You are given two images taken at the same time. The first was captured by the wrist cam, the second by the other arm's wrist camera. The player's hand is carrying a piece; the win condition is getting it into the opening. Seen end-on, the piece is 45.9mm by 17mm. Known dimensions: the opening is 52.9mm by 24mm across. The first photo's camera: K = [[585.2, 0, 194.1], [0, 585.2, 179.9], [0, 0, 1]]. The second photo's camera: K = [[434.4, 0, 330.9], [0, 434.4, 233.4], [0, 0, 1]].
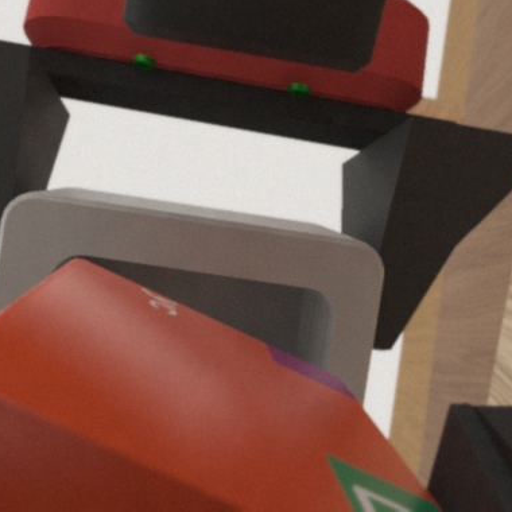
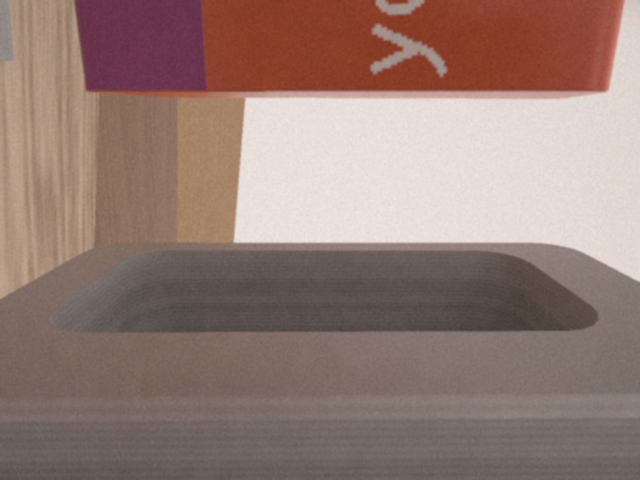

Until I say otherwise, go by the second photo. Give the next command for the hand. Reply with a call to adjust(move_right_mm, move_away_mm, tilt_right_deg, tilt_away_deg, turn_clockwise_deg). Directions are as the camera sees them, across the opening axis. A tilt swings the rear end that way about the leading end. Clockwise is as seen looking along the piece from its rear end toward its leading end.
adjust(-0.2, 0.7, 0, 1, -16)
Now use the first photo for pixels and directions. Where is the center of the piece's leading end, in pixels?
[187, 370]
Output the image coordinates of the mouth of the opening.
[187, 336]
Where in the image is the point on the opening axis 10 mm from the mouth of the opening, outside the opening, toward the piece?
[188, 353]
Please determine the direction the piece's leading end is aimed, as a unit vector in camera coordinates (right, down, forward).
[-0.01, -0.01, 1.00]
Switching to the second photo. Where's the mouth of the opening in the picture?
[326, 281]
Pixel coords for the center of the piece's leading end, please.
[329, 95]
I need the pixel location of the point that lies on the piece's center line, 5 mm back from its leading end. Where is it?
[330, 41]
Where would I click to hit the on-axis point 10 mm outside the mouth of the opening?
[327, 194]
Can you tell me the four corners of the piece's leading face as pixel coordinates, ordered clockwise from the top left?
[74, 91], [618, 91], [561, 99], [179, 97]
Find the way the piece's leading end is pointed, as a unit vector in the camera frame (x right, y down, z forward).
[-0.01, 0.96, 0.27]
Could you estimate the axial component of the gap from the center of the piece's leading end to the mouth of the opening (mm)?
20.2
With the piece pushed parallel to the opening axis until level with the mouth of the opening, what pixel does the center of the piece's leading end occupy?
[329, 283]
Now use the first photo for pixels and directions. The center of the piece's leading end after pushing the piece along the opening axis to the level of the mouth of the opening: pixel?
[187, 332]
